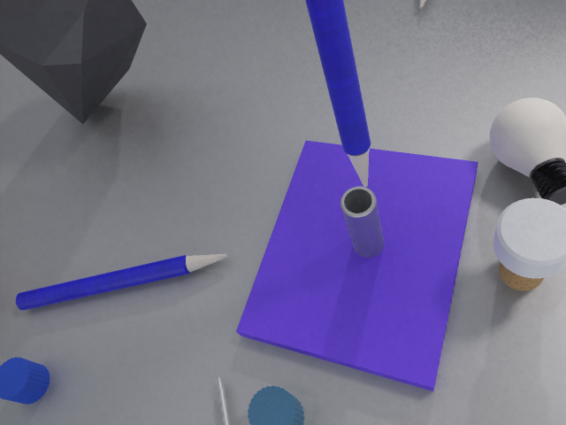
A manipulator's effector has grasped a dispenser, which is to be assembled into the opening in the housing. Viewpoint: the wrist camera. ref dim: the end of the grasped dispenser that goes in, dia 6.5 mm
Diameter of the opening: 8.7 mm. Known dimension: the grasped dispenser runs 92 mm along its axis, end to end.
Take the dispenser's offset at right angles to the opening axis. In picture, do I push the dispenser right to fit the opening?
No
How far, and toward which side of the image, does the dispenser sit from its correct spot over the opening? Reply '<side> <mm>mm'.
right 3.3mm
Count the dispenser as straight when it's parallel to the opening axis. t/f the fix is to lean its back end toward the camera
true
